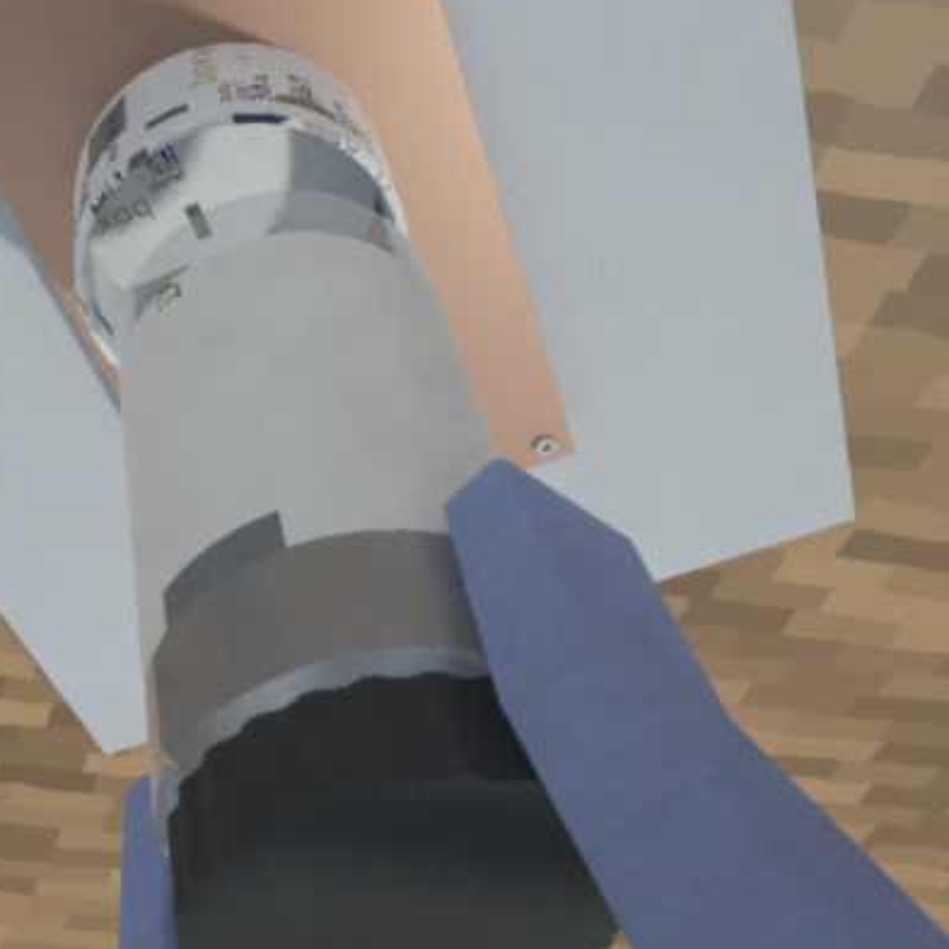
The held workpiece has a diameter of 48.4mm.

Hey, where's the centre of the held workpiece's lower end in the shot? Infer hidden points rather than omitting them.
[272, 327]
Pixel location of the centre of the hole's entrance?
[241, 275]
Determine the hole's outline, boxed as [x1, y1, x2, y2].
[83, 123, 399, 404]
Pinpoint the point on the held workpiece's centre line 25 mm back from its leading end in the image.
[295, 427]
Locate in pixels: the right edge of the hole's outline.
[399, 243]
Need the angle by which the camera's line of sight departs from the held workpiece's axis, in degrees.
35
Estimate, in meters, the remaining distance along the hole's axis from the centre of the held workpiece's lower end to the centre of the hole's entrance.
0.0231 m
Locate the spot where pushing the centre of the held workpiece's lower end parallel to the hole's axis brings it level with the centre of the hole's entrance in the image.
[258, 251]
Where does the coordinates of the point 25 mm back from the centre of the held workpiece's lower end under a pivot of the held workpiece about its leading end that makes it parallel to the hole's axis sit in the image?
[290, 424]
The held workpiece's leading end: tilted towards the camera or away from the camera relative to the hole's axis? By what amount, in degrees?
2° towards
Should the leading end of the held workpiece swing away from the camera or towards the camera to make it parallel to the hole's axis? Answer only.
away
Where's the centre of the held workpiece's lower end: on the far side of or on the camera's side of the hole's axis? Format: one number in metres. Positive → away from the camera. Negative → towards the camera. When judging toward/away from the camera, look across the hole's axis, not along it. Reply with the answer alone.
-0.0037
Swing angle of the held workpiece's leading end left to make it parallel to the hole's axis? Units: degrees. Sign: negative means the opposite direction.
-1
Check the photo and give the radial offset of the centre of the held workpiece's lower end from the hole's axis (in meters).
0.0051
